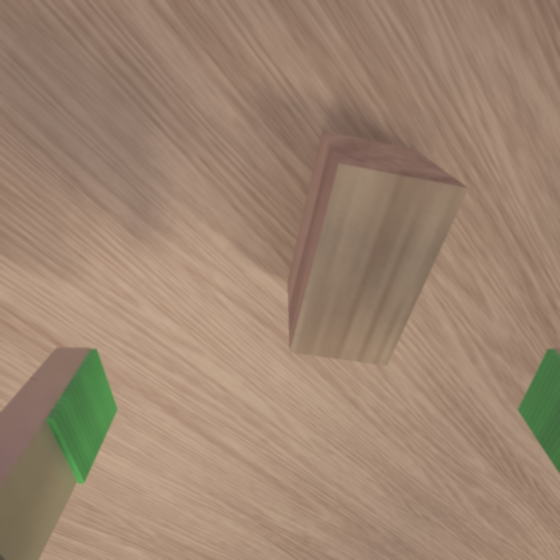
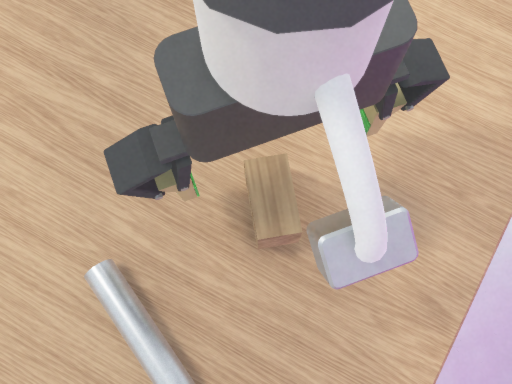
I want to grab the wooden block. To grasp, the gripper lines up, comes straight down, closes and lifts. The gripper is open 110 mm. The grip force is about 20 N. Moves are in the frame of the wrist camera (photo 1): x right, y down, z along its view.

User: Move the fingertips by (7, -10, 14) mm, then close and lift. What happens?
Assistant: It's held firmly, and lifts cleanly.

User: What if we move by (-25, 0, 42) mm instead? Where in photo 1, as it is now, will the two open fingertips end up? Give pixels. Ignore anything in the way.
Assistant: (93, 349) and (387, 350)

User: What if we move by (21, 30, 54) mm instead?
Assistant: (220, 417) and (491, 417)

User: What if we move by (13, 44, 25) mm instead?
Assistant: (183, 493) and (520, 493)

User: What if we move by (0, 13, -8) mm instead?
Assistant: (93, 441) and (553, 441)
